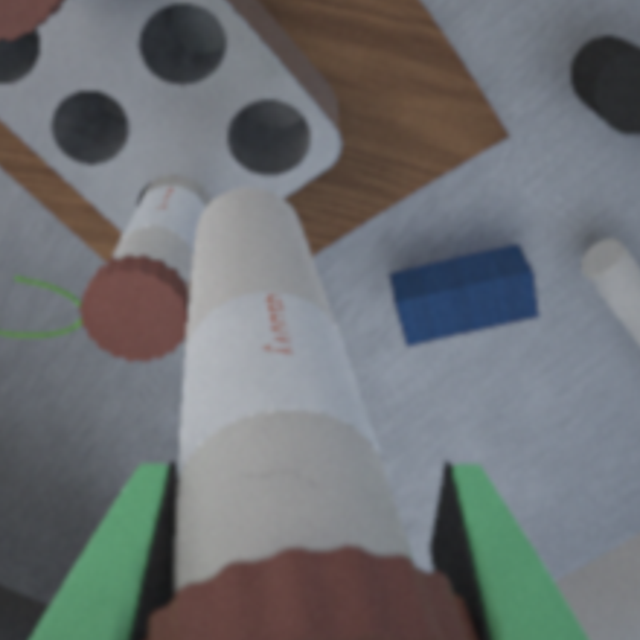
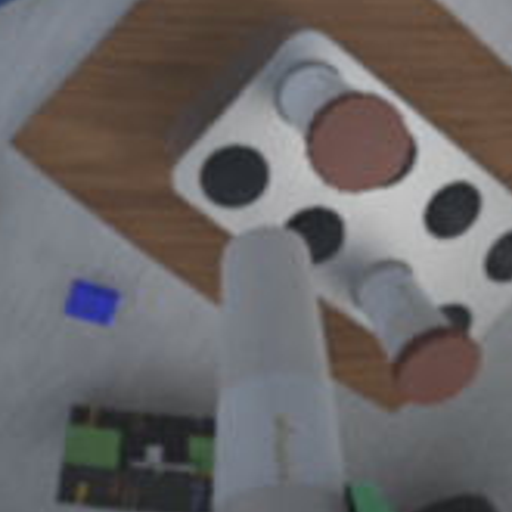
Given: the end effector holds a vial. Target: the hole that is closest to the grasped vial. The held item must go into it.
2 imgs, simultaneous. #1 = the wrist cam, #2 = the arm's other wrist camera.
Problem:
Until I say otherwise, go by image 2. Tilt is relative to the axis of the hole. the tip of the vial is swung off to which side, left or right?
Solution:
right

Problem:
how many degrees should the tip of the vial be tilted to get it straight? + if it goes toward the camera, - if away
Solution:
-7°

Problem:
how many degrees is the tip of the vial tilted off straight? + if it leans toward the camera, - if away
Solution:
+7°

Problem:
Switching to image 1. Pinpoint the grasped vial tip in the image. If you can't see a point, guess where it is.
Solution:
[248, 236]

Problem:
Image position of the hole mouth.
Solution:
[268, 138]

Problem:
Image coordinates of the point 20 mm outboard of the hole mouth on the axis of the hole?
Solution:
[265, 159]

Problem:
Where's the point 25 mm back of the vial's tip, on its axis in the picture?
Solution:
[253, 277]

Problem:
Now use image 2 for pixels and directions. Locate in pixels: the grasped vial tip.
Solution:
[265, 257]

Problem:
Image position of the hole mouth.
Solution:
[234, 177]

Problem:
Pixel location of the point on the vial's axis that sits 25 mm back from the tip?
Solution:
[269, 312]

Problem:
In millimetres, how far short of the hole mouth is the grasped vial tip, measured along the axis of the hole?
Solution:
Can't tell exactly at this size: about 53 to 81 mm. A closer look would settle it.

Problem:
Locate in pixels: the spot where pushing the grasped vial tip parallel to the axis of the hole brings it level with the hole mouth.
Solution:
[237, 176]

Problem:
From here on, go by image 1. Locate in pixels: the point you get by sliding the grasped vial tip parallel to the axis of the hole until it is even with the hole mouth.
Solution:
[266, 139]

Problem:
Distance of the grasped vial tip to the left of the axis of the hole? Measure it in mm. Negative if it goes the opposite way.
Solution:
+0.8
